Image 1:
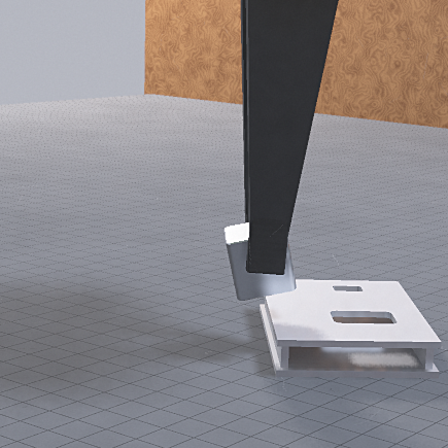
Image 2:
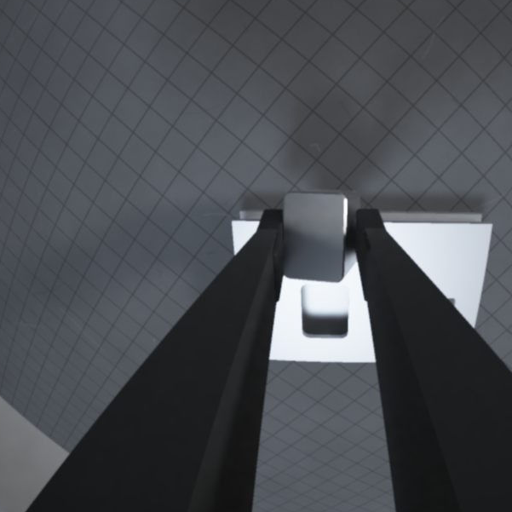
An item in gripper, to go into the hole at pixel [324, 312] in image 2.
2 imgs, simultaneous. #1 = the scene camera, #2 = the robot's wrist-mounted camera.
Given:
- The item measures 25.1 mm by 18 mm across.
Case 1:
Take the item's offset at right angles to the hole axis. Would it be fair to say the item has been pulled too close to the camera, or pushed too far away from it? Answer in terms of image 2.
pulled
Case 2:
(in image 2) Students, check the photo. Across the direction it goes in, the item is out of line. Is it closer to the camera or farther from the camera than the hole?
Closer
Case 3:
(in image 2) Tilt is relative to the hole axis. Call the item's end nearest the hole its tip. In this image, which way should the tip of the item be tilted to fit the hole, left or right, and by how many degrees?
Left, 12 degrees
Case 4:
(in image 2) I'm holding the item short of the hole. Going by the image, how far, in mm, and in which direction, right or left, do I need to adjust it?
0.8 mm, left
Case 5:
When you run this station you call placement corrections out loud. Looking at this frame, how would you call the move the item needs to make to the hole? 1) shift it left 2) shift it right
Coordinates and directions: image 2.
1
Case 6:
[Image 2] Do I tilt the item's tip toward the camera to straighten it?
Yes.
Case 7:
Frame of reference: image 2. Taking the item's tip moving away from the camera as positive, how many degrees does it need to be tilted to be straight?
-12°
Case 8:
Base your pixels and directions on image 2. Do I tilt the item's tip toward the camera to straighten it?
Yes.
